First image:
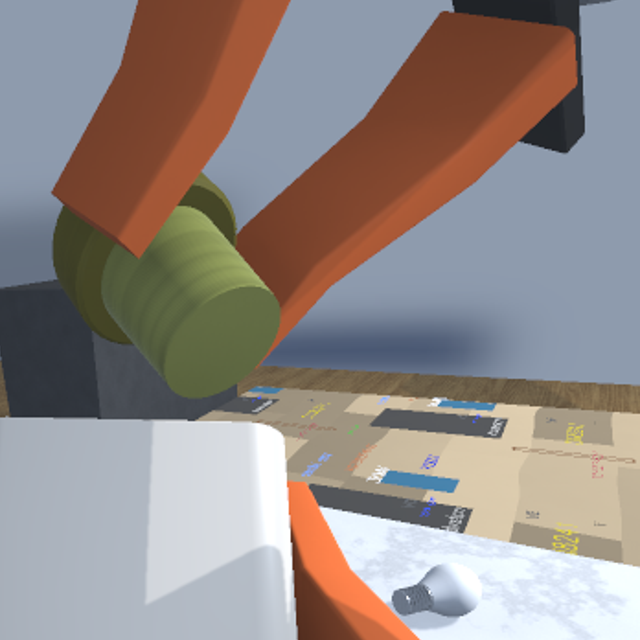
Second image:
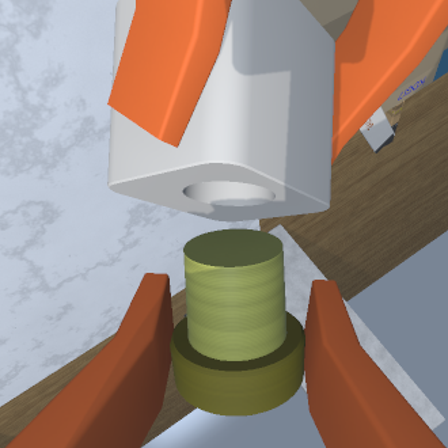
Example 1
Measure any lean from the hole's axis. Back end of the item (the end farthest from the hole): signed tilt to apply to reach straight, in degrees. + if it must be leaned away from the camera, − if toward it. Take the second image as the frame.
-31°

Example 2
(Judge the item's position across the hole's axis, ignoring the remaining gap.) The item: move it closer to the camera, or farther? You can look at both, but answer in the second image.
Farther

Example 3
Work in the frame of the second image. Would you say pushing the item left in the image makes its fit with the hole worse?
No

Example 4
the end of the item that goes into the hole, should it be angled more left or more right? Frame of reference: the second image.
right
